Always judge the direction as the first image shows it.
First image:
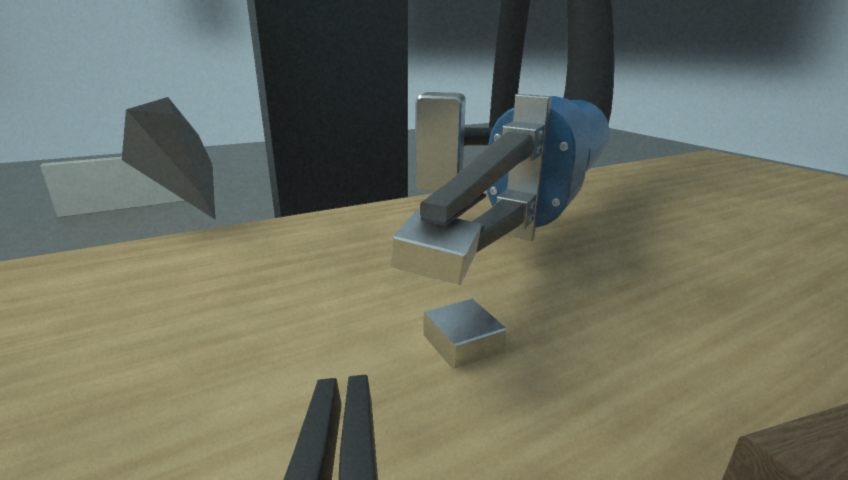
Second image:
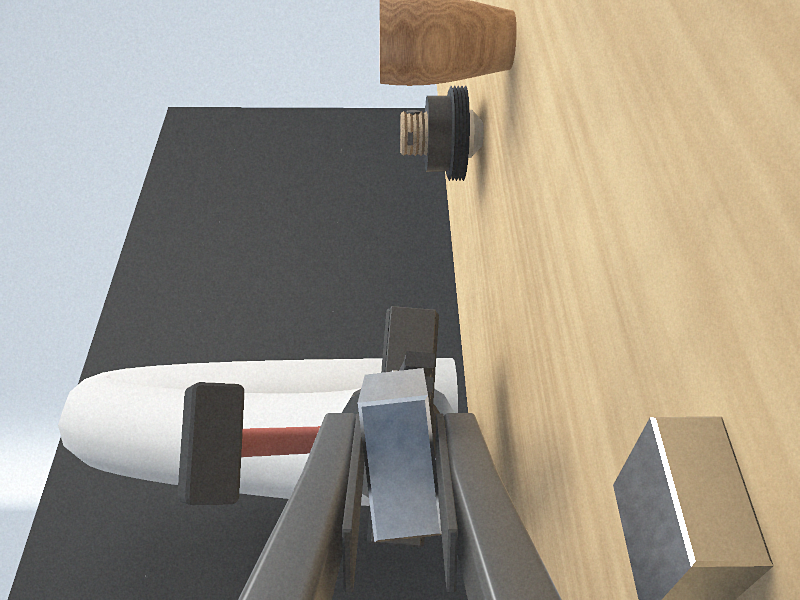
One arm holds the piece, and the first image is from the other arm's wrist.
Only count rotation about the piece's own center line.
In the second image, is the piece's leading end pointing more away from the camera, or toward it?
away
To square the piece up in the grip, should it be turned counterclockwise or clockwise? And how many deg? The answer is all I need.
counterclockwise, 6 deg
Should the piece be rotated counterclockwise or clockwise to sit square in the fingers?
counterclockwise
